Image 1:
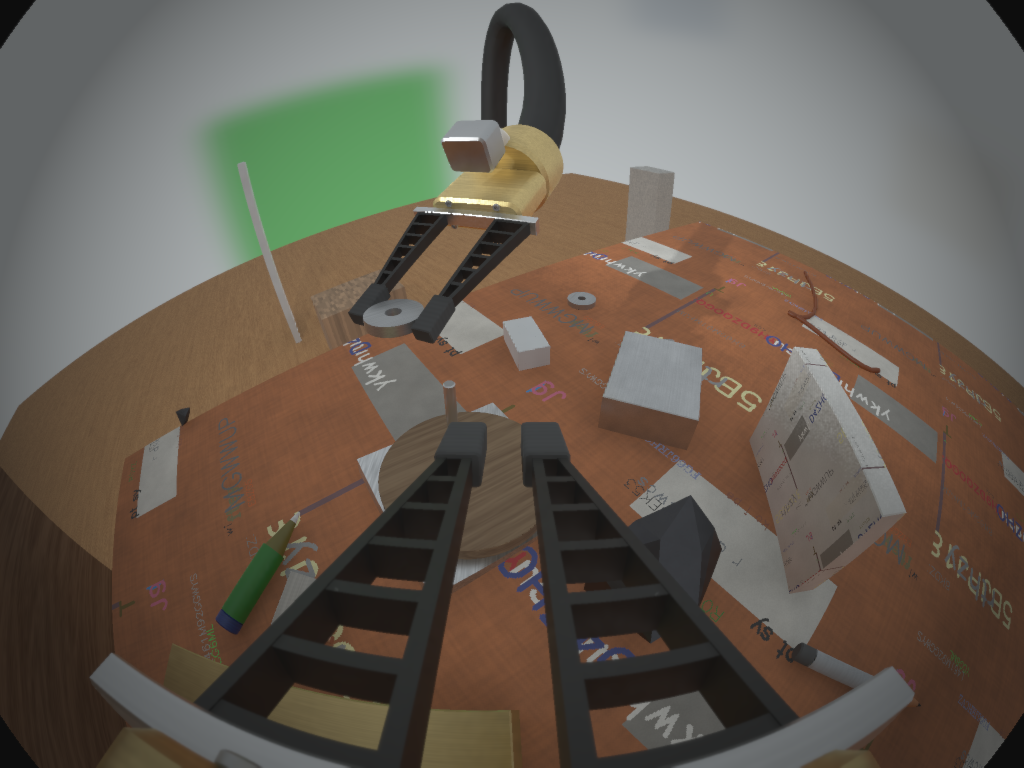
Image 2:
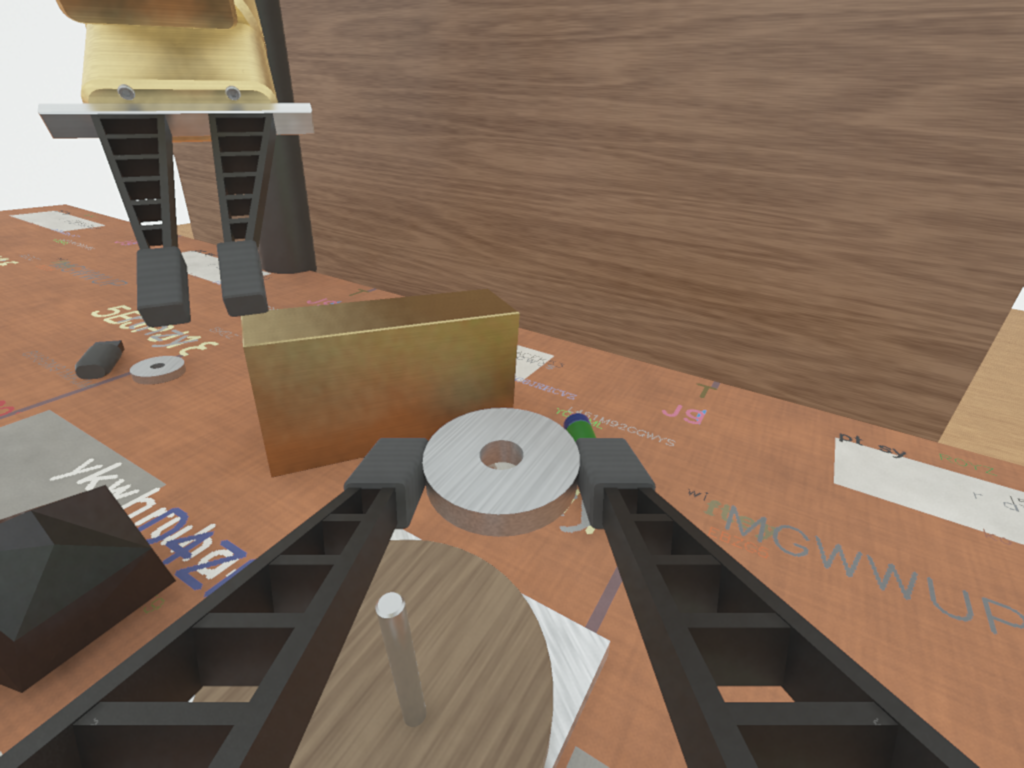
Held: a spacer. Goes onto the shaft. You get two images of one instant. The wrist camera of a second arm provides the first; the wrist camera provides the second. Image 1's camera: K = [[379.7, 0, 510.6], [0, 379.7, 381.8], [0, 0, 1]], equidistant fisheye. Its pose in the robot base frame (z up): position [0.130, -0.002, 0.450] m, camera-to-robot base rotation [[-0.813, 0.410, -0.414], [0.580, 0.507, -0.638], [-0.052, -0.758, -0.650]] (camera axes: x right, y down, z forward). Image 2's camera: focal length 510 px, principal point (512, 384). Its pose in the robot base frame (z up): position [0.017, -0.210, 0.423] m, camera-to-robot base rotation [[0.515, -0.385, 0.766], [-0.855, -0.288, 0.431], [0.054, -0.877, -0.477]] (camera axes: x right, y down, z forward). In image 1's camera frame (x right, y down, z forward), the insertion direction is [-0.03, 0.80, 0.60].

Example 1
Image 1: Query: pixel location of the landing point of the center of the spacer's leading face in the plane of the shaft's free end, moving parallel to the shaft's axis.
(402, 377)
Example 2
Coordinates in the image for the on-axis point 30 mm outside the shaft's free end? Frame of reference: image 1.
(445, 334)
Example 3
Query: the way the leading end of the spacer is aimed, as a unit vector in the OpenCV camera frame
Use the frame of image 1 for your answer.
[-0.03, 0.80, 0.60]
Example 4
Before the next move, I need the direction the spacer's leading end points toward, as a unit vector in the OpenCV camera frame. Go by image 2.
[0.00, 0.83, 0.55]
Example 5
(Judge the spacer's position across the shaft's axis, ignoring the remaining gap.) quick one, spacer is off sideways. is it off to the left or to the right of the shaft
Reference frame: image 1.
to the left
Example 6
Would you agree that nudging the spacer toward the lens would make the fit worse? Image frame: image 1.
No
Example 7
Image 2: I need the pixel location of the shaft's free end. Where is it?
(389, 603)
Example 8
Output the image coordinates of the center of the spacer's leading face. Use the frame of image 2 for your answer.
(501, 477)
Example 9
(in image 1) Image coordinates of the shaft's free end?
(449, 383)
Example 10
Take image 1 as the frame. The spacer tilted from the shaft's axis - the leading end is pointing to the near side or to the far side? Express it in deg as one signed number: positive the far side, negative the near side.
0.0
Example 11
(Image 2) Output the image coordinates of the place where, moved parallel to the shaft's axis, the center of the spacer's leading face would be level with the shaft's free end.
(503, 579)
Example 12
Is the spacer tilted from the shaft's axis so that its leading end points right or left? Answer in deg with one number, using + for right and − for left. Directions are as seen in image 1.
0.0
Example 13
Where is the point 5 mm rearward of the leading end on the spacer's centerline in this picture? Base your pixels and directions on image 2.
(501, 458)
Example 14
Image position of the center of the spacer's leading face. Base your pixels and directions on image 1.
(394, 322)
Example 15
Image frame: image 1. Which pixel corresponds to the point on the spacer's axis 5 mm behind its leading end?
(393, 314)
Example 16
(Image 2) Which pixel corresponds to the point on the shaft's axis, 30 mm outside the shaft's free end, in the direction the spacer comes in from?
(370, 514)
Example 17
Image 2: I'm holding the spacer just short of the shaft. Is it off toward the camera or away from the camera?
It's off away from the camera.
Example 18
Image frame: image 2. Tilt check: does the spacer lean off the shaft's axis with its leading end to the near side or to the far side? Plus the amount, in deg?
0.0°
